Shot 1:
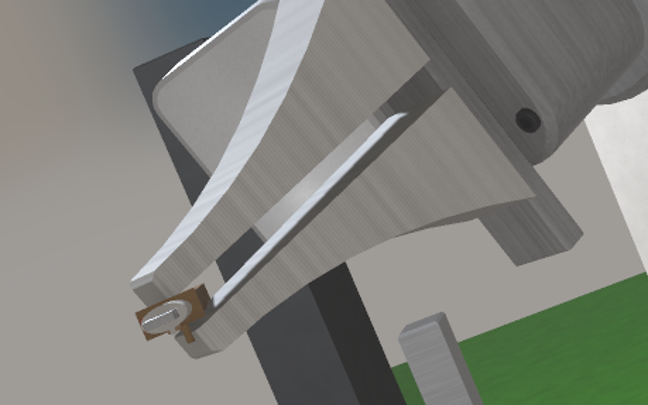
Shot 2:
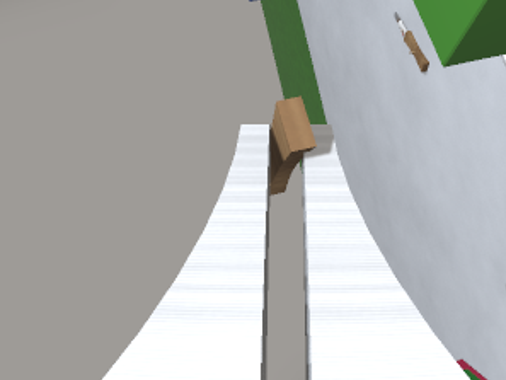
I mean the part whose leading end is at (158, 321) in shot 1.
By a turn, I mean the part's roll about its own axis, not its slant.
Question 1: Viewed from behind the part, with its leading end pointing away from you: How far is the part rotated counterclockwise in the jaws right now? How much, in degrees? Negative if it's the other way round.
16.3
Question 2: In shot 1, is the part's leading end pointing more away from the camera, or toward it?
Toward
